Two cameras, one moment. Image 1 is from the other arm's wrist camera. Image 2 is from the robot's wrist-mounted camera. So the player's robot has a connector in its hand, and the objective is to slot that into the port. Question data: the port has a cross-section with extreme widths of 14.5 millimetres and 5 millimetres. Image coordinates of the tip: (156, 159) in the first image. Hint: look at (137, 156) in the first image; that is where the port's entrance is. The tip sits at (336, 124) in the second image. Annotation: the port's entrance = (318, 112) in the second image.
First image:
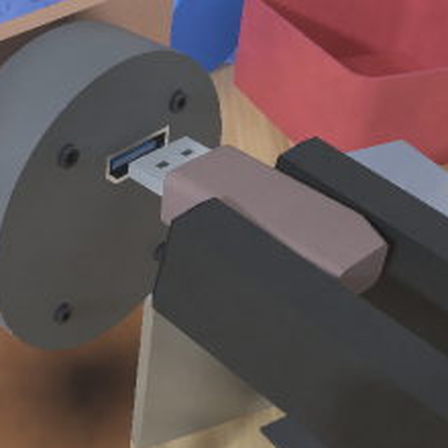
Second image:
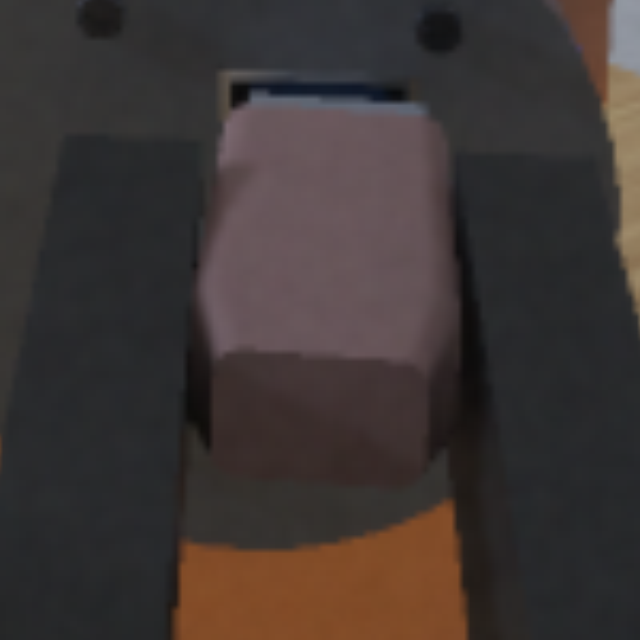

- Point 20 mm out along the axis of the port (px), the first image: (227, 204)
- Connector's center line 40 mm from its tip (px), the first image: (346, 270)
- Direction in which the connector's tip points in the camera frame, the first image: [-0.65, -0.47, 0.59]
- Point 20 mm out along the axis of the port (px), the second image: (325, 224)
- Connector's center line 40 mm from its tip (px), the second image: (320, 398)
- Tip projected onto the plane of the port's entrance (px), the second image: (334, 109)
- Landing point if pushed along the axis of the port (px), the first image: (142, 152)

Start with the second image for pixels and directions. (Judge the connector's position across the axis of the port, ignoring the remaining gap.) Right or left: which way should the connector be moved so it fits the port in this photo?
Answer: left

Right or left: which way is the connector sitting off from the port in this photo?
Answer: right

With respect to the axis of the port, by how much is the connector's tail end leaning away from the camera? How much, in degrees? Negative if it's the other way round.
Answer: 0

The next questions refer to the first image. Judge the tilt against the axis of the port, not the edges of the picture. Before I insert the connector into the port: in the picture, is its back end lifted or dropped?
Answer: Dropped

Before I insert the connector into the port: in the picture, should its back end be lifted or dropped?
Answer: Lifted
